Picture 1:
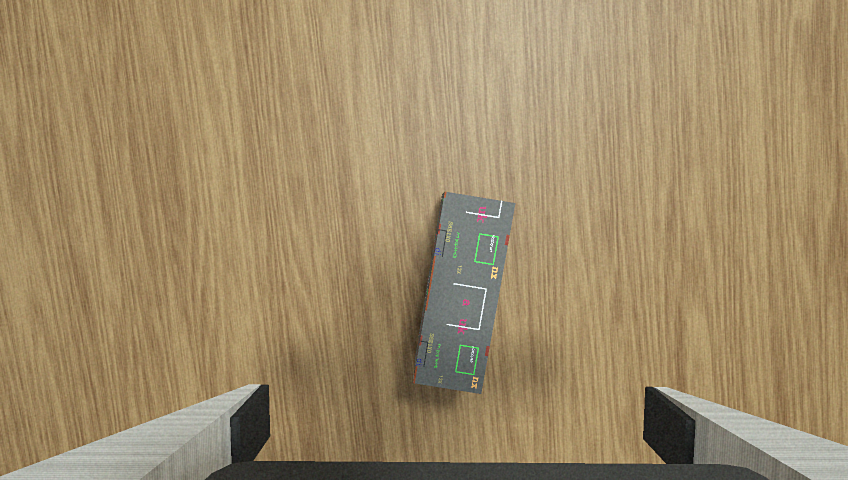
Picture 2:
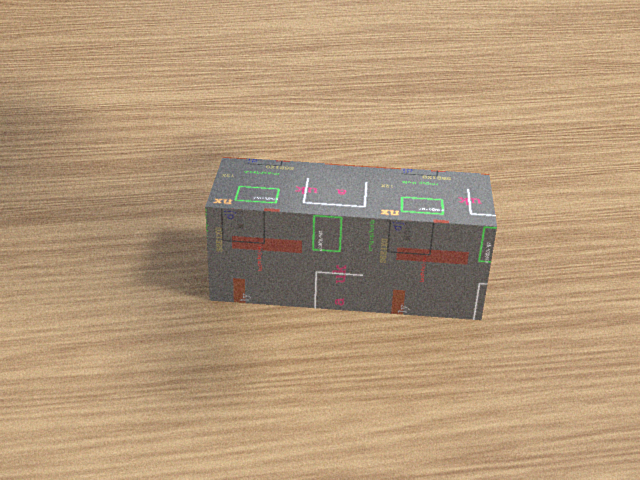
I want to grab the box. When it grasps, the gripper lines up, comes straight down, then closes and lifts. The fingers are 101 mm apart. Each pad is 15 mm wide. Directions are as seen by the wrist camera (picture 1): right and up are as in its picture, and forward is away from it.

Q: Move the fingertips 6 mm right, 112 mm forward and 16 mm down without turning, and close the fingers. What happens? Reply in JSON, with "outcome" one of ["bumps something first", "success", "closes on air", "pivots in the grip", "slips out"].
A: {"outcome": "success"}
